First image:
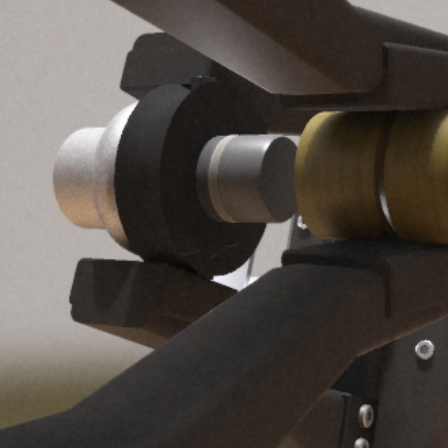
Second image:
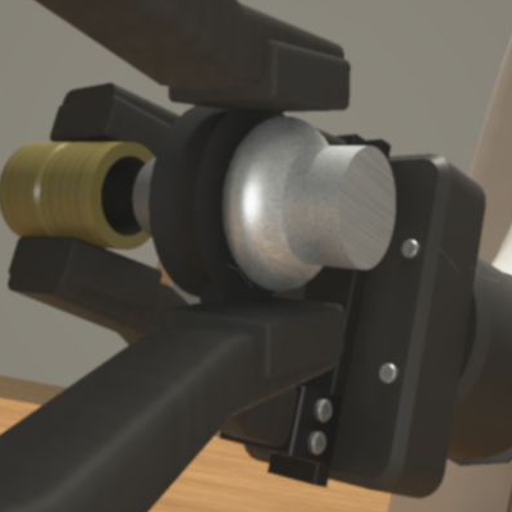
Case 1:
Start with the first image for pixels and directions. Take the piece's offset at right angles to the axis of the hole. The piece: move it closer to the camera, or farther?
Closer

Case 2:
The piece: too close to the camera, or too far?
Too far

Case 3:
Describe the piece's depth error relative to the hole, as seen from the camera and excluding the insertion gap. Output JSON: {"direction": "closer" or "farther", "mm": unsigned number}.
{"direction": "farther", "mm": 2.3}

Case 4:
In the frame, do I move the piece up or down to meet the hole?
up

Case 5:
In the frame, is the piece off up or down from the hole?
down

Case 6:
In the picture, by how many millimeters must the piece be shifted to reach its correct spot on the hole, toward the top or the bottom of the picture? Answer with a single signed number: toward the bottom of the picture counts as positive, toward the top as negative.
-0.7 mm
